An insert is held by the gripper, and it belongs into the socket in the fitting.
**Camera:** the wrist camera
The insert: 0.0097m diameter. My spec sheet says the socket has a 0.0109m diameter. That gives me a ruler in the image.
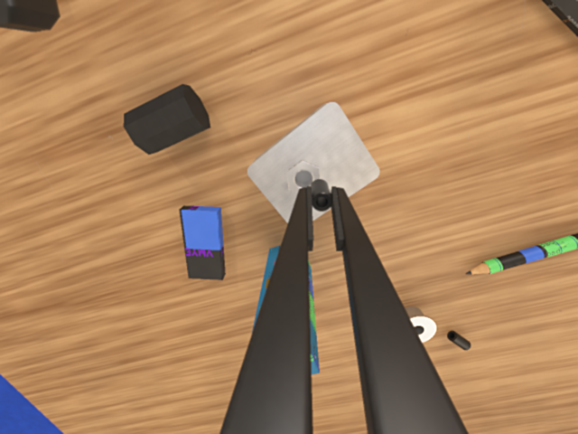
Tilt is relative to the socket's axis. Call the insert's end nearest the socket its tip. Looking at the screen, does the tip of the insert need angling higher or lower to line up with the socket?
Lower
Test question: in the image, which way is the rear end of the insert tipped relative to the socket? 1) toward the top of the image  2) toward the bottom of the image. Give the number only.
2
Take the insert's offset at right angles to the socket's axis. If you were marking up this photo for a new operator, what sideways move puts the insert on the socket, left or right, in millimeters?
Left, 8 mm
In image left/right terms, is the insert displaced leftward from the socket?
No
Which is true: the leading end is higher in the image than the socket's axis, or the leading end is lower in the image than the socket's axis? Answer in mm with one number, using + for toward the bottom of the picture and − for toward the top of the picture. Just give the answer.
-1
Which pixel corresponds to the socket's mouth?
(303, 179)
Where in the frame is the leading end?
(319, 187)
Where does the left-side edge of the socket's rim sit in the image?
(294, 179)
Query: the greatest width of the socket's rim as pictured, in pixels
18 px
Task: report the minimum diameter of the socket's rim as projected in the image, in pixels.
18 px
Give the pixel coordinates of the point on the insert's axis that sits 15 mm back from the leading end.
(321, 198)
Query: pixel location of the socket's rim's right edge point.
(312, 179)
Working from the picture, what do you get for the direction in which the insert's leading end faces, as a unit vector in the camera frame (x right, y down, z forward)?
[0.04, -0.46, 0.89]
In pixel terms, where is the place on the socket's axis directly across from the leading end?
(304, 189)
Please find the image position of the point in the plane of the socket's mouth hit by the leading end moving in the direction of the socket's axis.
(316, 178)
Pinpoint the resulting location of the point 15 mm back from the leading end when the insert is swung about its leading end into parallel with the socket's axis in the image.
(321, 196)
